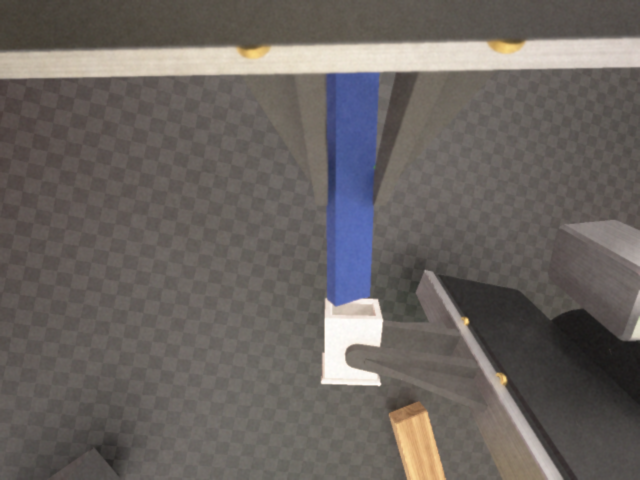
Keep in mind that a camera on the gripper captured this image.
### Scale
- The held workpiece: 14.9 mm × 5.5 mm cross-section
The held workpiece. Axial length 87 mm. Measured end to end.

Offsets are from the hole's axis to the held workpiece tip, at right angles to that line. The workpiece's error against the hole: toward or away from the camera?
Toward
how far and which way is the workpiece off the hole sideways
2 mm left
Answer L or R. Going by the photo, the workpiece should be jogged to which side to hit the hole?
R
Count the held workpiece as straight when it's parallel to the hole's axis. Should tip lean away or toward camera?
away
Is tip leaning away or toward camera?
toward
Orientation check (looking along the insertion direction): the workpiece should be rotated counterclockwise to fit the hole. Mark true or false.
False
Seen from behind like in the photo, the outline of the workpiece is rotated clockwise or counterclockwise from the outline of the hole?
counterclockwise
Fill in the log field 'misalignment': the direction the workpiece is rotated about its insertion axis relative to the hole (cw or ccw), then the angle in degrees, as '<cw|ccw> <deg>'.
ccw 31
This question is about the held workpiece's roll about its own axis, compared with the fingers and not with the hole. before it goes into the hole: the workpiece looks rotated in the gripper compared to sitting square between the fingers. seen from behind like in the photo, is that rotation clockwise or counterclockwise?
counterclockwise
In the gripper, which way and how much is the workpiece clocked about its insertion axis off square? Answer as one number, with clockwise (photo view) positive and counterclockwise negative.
-31°
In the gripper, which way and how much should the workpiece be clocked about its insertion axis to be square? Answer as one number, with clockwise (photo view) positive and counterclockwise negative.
31°
